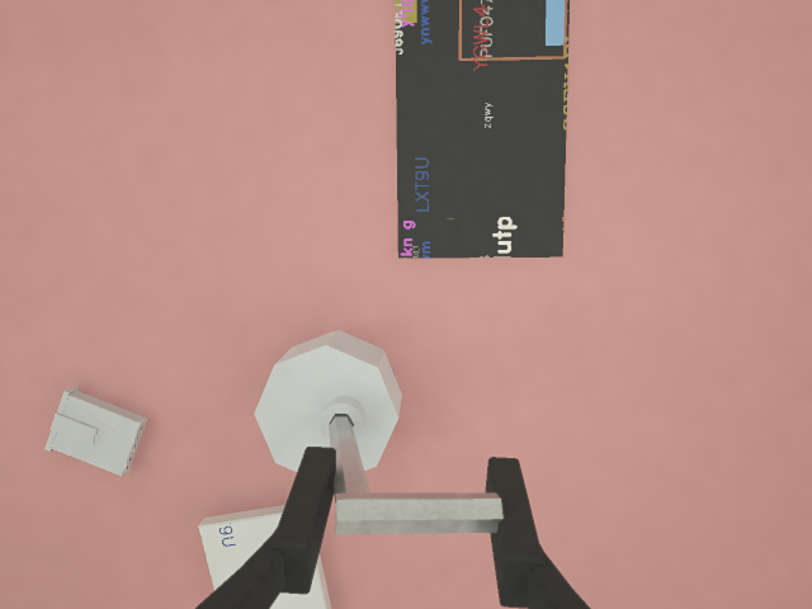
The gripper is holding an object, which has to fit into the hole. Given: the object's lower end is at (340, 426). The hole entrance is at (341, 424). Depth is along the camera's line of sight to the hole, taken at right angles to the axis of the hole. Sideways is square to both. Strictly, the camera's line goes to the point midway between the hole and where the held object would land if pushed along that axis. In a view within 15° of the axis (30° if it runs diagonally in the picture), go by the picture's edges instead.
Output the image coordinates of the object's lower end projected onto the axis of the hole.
(340, 426)
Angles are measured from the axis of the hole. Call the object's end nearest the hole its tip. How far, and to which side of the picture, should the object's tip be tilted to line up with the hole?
6° to the right
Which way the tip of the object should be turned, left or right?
It should be turned to the right.
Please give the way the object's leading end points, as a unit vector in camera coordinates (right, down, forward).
[-0.14, -0.01, 0.99]
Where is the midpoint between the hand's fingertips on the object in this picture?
(411, 472)
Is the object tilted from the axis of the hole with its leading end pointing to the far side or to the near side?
far side
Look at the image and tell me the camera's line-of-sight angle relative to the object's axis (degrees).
12 deg
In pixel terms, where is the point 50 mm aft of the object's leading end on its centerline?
(349, 476)
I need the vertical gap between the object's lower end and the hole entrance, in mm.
2 mm
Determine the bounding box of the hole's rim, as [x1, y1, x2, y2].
[329, 413, 353, 435]
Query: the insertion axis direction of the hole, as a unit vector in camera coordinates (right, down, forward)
[0.03, -0.15, 0.99]
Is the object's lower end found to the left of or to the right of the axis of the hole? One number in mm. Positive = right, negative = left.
0
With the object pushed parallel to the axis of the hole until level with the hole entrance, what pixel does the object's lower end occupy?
(341, 424)
